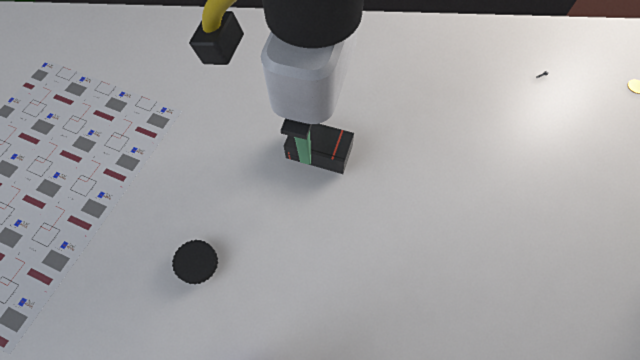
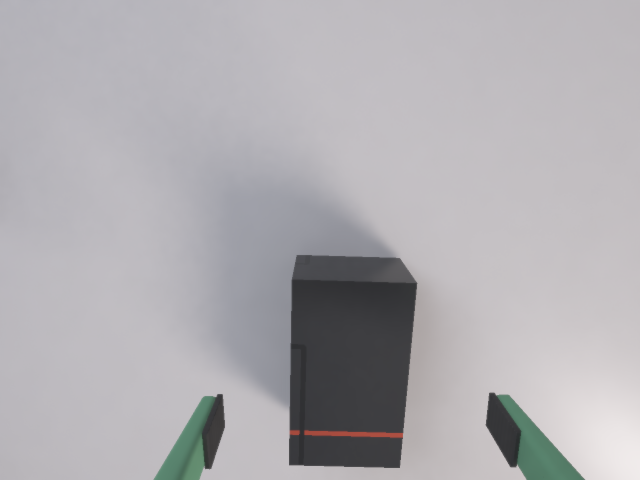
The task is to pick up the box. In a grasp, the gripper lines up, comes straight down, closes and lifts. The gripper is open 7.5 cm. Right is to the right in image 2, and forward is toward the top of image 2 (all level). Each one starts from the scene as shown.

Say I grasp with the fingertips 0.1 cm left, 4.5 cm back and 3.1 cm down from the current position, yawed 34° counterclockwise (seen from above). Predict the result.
A finger catches its edge, and pushes it aside.

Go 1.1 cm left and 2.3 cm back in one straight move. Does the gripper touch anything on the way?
No

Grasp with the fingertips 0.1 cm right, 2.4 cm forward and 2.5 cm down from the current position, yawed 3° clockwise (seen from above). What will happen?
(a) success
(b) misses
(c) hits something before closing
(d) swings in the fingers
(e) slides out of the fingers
a

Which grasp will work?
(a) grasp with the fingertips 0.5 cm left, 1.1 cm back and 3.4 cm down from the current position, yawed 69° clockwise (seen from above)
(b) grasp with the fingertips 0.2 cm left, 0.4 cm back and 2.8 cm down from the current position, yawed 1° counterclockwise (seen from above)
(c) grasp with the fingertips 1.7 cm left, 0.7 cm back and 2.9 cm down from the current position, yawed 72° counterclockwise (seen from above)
(b)

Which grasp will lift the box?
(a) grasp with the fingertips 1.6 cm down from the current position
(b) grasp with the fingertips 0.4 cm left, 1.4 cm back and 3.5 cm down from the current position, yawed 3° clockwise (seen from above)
(b)

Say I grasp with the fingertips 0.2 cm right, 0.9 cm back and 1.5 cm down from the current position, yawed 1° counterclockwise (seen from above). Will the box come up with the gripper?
No.

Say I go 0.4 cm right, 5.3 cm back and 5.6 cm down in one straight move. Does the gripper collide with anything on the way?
Yes

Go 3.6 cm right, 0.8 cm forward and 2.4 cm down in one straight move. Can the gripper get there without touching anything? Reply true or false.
false

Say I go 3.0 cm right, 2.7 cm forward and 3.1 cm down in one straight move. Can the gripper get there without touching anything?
No.
